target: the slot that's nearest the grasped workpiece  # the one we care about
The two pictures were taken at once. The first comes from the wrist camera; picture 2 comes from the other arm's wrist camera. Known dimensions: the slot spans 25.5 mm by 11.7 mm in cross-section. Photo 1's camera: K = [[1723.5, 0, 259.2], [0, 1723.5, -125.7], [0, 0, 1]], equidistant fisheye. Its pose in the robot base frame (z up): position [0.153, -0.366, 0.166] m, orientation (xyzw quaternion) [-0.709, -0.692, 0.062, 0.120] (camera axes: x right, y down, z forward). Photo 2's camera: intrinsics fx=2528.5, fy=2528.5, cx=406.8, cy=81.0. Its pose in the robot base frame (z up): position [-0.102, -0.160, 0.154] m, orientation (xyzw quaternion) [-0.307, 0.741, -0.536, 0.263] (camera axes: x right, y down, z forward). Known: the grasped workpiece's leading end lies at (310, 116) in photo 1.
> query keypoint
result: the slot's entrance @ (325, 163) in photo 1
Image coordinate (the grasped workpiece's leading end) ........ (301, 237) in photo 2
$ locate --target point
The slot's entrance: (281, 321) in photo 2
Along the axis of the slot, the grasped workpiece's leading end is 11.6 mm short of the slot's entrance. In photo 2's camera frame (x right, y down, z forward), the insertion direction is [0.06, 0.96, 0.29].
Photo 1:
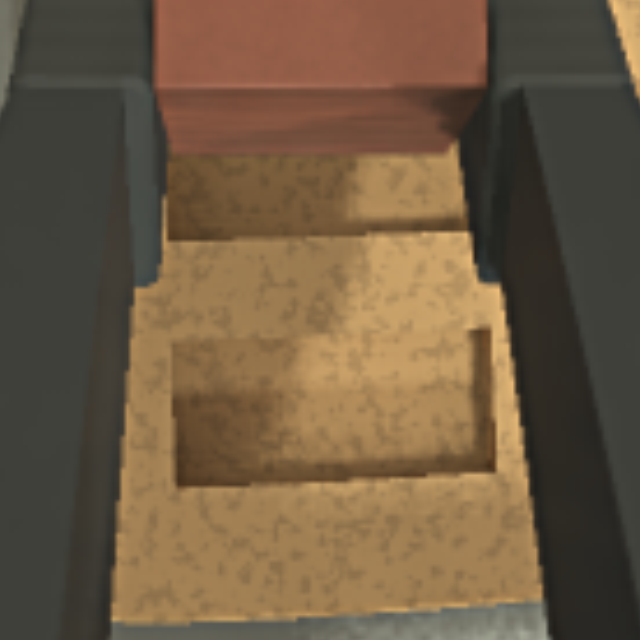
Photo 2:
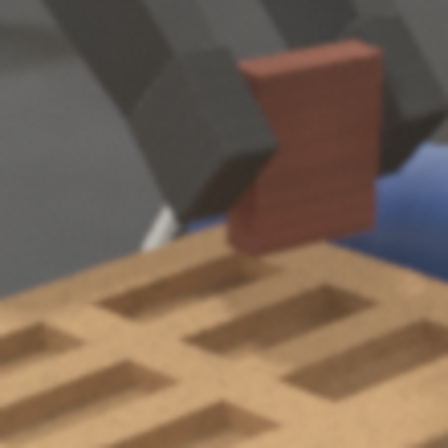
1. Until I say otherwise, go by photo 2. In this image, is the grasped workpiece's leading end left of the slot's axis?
No
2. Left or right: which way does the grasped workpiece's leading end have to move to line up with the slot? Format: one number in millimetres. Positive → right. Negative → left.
-3.4
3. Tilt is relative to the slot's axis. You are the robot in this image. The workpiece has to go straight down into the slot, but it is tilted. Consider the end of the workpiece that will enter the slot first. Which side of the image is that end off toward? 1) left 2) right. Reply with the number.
1
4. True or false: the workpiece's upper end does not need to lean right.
true
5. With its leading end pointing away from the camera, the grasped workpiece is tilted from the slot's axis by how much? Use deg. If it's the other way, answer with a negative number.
1
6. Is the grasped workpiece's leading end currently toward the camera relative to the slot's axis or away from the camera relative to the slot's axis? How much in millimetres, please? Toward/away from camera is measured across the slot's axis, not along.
Toward, 0.5 mm
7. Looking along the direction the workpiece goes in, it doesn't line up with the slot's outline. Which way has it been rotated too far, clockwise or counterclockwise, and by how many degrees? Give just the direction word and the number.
clockwise 2
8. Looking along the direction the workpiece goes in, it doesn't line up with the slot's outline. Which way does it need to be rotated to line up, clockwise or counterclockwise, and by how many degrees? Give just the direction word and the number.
counterclockwise 2
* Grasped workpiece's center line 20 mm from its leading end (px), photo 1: (319, 53)
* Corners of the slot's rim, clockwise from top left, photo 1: (163, 94), (478, 86), (486, 229), (167, 241)
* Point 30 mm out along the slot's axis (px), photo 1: (381, 119)
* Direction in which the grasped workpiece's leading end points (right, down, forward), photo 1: [0.00, 0.33, 0.95]
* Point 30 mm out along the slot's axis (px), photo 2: (263, 102)
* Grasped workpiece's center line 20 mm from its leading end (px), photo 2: (306, 90)
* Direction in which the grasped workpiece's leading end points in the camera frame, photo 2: [-0.05, 0.95, 0.29]
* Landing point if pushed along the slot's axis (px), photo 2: (307, 320)
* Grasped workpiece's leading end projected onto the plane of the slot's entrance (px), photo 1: (294, 133)
